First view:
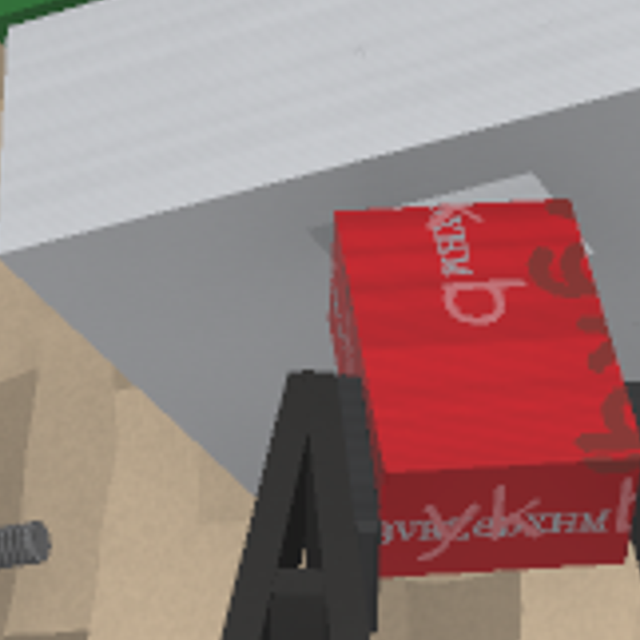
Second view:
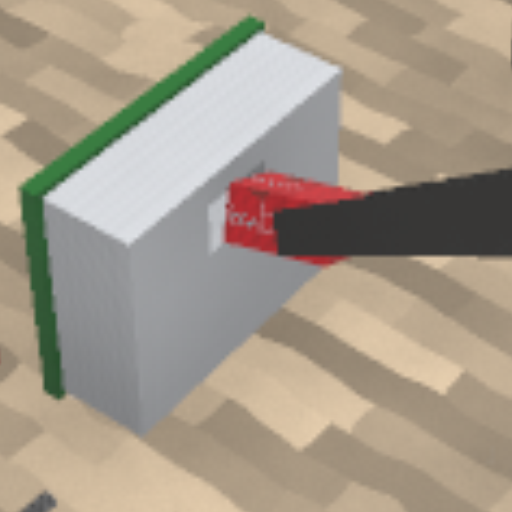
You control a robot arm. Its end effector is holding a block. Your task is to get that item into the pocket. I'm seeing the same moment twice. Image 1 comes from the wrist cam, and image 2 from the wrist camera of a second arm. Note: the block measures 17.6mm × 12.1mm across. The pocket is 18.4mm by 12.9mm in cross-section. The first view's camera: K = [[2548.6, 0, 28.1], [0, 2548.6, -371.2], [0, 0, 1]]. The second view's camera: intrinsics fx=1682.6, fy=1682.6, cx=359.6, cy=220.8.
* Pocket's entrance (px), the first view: (450, 241)
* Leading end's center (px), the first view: (446, 257)
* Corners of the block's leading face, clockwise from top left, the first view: (334, 209), (569, 196), (555, 304), (328, 317)
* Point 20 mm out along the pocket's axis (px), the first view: (471, 489)
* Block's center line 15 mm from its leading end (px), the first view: (484, 420)
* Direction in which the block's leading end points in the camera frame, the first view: [-0.05, -0.57, 0.82]
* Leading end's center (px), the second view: (246, 205)
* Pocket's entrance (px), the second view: (238, 206)
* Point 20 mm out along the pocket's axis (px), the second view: (318, 247)
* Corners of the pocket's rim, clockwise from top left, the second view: (208, 206), (265, 158), (265, 206), (210, 254)
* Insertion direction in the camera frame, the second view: [-0.82, -0.41, 0.40]
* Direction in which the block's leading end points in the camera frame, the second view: [-0.90, -0.21, 0.37]
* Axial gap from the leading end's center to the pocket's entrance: 2 mm
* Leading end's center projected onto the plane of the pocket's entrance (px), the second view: (238, 201)
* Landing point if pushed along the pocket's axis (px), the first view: (444, 233)

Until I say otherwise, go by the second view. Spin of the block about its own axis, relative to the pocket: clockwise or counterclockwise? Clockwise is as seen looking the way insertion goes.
Clockwise

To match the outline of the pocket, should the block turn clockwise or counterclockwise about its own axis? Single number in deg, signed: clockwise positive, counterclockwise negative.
-28

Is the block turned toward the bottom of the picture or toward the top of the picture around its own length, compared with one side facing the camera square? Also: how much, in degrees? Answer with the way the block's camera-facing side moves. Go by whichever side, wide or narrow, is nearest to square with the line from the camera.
Down, 14°

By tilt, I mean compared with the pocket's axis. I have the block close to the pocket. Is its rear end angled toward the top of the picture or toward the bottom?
Top

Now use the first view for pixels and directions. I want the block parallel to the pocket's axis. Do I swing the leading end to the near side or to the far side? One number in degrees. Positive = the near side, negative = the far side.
+10

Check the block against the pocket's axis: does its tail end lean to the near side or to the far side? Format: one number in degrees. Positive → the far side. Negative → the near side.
-10
